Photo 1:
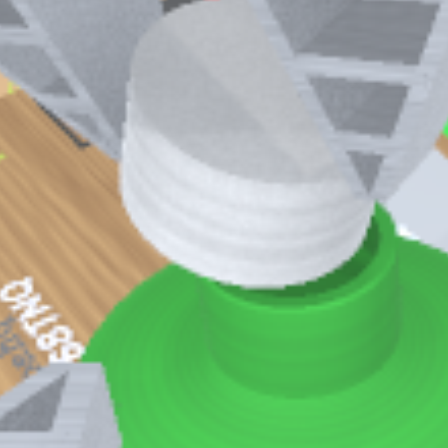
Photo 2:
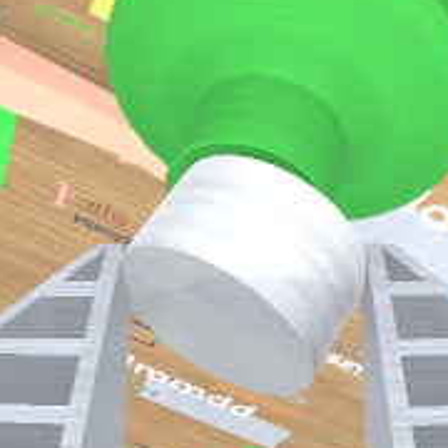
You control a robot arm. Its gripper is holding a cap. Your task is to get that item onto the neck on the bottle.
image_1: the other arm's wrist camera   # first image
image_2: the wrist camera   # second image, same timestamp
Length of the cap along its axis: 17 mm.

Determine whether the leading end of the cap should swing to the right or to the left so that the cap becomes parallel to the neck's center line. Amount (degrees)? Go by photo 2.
14 degrees left
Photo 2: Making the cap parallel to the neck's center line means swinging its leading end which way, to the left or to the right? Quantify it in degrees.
14 degrees left
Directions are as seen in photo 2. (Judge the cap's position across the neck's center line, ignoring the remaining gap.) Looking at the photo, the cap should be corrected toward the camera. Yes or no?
No
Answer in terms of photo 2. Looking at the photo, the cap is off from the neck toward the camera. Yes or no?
Yes
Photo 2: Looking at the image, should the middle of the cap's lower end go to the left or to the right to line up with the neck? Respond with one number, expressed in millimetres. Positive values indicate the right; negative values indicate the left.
-5.2
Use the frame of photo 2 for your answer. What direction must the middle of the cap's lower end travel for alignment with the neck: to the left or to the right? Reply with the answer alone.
left
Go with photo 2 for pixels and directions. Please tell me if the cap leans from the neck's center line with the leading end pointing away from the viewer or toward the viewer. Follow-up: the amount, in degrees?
5 degrees toward
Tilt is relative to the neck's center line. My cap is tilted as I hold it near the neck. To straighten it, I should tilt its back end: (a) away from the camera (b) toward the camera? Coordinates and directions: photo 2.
b
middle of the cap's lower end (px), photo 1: (247, 192)
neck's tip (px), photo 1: (295, 239)
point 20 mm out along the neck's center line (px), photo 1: (283, 107)
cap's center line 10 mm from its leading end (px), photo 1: (259, 133)
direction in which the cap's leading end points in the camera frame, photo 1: [-0.22, 0.58, 0.79]
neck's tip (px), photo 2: (246, 203)
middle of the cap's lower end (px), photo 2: (272, 234)
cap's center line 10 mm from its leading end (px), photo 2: (238, 285)
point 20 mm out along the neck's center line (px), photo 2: (209, 309)
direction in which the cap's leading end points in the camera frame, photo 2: [0.48, -0.73, 0.49]
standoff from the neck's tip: 6.2 mm
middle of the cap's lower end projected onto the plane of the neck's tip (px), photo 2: (282, 203)
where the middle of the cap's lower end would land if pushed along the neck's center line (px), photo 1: (251, 231)
